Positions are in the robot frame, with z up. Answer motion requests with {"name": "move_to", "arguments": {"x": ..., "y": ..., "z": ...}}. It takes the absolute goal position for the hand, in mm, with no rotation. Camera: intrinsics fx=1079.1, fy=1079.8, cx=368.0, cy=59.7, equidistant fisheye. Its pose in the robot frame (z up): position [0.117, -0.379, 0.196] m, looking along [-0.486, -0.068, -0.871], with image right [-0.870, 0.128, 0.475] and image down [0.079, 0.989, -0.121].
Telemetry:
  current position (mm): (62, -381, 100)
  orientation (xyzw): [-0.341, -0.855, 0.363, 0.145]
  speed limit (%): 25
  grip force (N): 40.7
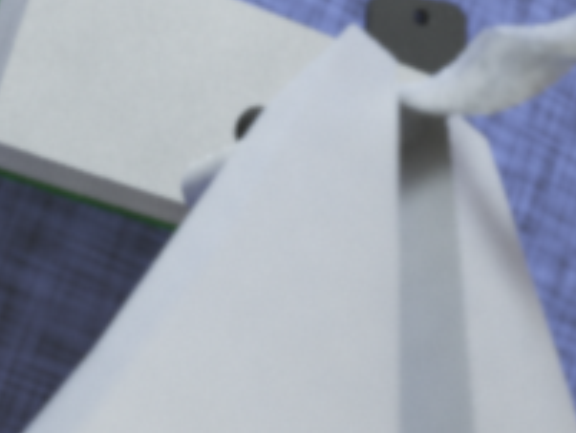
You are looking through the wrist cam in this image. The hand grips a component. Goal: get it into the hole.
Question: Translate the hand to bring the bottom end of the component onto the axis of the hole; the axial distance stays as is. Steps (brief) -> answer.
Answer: Now at (62, -381, 100)
Move by (-14, -7, 0)
x: 62 - 14 = 48
y: -381 - 7 = -388
z: 100 + 0 = 100
Answer: {"name": "move_to", "arguments": {"x": 48, "y": -388, "z": 100}}
